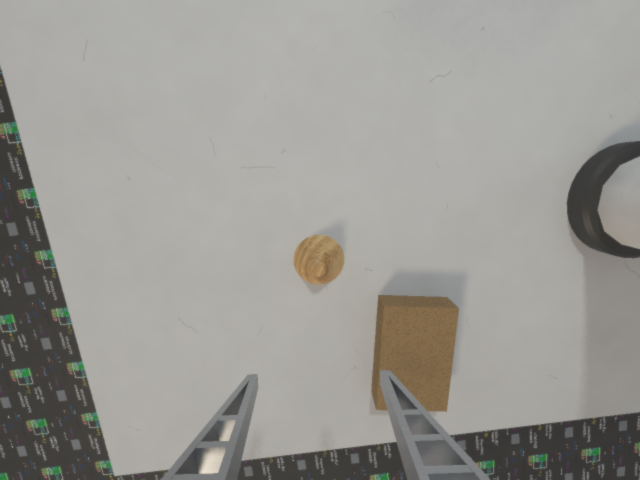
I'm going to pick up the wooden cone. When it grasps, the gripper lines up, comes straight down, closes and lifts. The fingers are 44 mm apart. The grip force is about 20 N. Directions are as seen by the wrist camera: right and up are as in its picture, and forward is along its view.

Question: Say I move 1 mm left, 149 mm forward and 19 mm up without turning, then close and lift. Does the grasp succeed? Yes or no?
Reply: No

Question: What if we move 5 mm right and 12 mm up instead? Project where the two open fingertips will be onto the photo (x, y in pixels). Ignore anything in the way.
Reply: [271, 348] and [393, 345]

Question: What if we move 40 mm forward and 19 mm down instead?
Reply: [272, 387] and [365, 384]

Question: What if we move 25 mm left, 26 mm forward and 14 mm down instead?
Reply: [211, 390] and [313, 387]

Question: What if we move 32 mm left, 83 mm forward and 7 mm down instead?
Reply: [228, 336] and [302, 334]

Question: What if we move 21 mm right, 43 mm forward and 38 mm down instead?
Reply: [317, 426] and [408, 423]

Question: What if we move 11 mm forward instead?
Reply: [262, 370] and [375, 366]

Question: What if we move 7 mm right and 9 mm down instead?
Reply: [276, 404] and [398, 400]

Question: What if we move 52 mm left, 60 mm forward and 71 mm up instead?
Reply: [179, 201] and [263, 199]
